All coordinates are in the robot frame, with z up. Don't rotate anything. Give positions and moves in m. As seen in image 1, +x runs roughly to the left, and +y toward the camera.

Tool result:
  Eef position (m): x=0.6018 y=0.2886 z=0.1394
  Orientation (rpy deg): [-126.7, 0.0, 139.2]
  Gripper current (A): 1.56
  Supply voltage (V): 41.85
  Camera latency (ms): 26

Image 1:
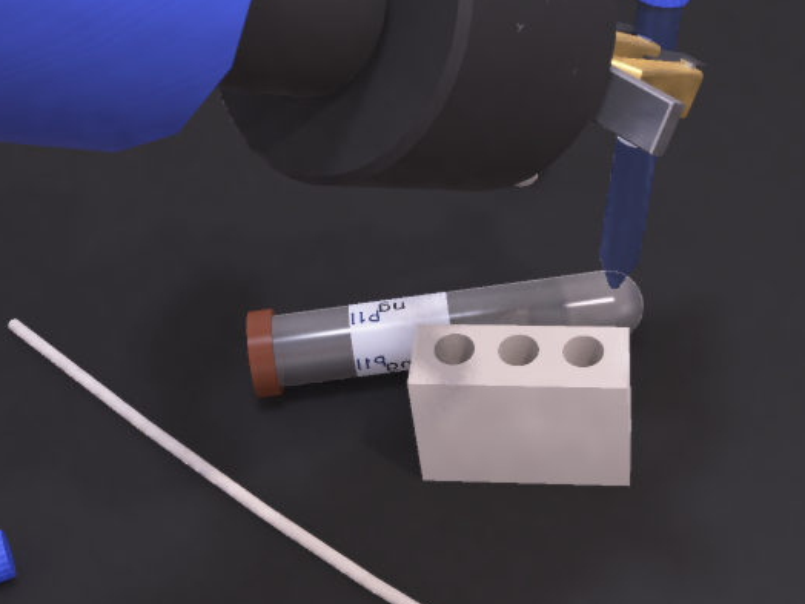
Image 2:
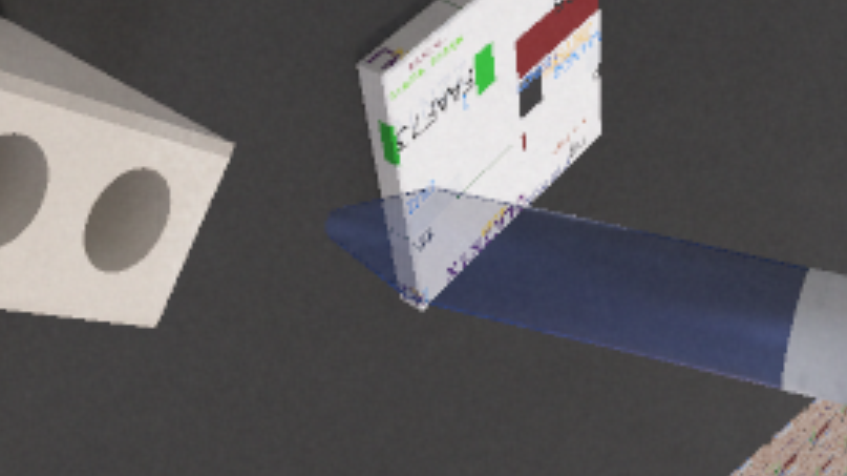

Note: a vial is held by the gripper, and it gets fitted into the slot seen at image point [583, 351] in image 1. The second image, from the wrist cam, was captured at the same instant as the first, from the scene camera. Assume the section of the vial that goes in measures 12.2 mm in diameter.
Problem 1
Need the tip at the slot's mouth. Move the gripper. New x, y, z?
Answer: x=0.6113 y=0.2982 z=0.1205
